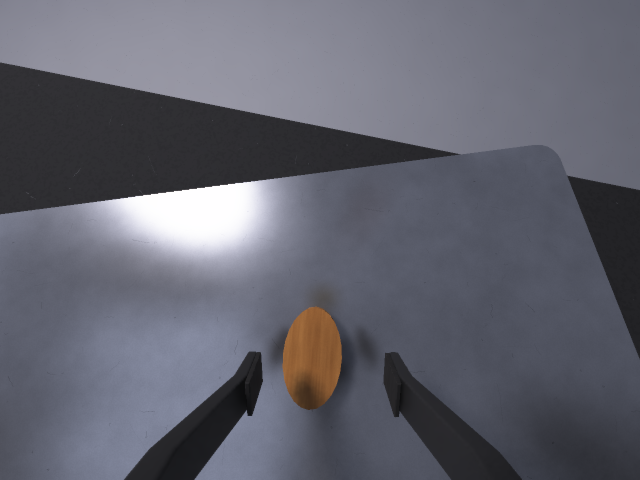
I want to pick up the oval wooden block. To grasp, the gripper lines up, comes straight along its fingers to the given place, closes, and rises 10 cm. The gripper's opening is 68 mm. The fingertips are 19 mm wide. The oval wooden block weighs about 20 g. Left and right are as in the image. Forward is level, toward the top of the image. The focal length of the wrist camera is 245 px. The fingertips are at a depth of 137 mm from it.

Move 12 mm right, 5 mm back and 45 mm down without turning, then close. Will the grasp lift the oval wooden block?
No.

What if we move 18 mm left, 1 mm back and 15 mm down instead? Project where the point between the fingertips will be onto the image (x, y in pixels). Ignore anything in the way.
(293, 362)

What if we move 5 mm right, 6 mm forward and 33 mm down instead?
(330, 344)

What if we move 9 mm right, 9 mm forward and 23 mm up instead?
(342, 359)

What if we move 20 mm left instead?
(288, 366)
